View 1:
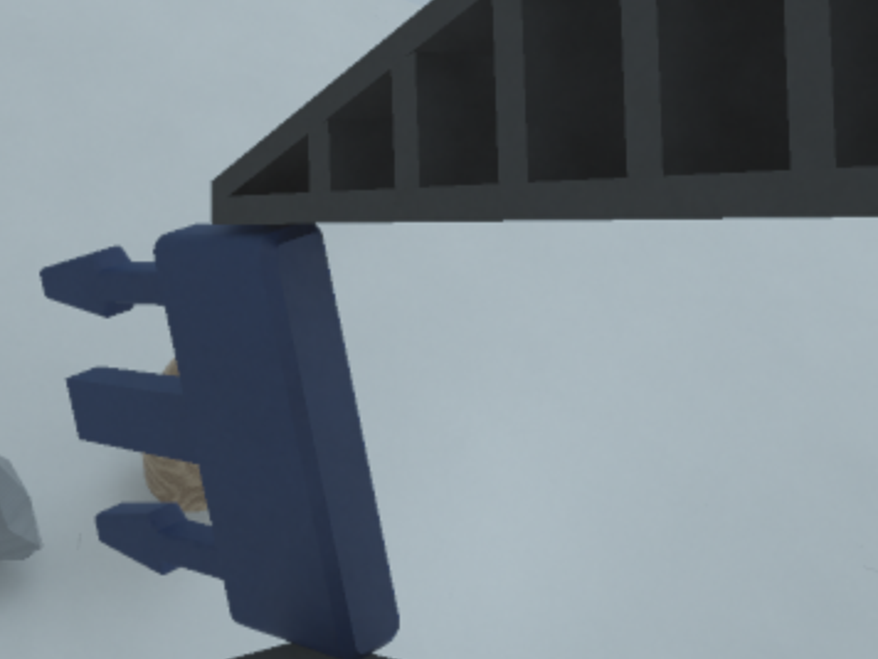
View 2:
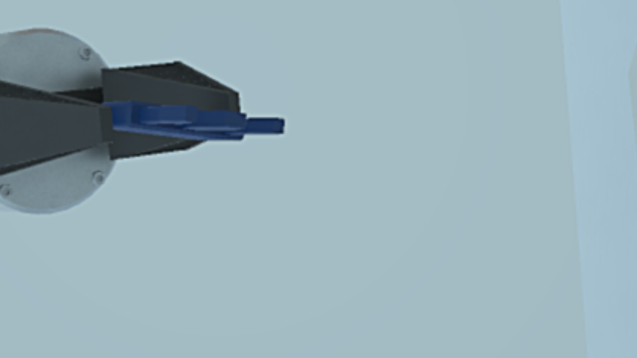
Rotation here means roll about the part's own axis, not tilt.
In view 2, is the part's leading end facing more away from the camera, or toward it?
toward

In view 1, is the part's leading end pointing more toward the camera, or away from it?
away

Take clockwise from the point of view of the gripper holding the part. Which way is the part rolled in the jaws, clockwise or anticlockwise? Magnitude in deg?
anticlockwise, 12°
